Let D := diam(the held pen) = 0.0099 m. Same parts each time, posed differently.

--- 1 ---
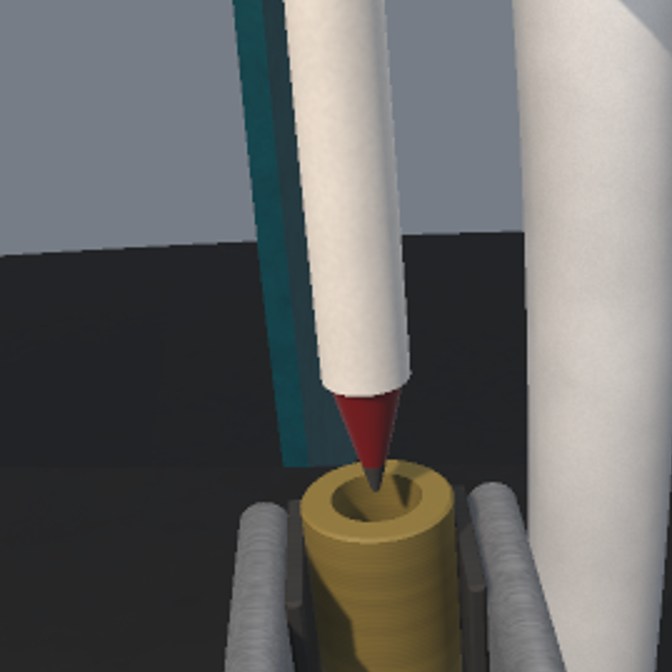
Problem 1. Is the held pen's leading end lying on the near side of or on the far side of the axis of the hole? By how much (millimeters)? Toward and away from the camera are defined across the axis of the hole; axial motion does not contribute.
0.0 mm
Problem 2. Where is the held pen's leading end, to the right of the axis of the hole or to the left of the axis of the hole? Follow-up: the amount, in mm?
0.0 mm
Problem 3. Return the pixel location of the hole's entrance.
(376, 496)
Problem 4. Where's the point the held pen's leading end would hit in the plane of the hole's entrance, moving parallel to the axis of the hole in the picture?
(376, 496)
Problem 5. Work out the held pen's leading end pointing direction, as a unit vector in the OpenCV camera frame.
[0.07, 0.89, 0.45]
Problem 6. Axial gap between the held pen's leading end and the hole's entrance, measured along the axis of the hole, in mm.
1.0 mm

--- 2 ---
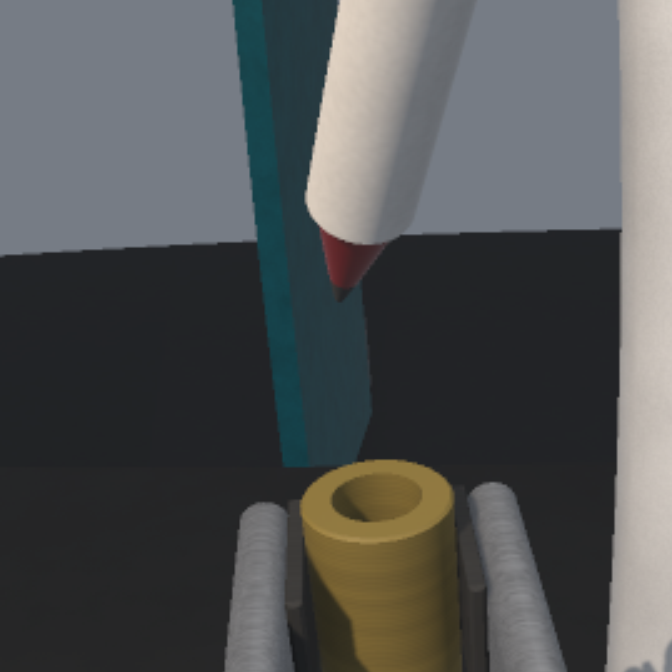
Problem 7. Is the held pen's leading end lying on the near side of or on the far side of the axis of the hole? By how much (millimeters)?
near side, 10.2 mm
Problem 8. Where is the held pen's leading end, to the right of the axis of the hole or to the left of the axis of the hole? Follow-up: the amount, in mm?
left, 2.0 mm
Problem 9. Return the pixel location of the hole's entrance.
(376, 496)
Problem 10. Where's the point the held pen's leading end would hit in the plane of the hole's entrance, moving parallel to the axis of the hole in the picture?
(363, 546)
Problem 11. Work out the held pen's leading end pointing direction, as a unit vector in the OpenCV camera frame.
[-0.17, 0.52, 0.84]
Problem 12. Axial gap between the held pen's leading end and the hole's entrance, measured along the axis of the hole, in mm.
29.5 mm
